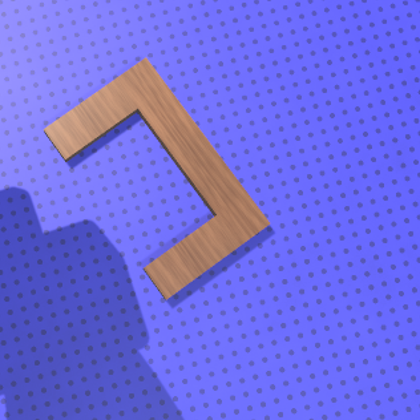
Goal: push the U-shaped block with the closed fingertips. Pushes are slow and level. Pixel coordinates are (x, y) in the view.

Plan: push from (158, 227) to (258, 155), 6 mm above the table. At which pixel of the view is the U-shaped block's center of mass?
(167, 168)

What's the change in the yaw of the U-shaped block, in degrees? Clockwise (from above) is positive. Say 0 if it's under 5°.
-32
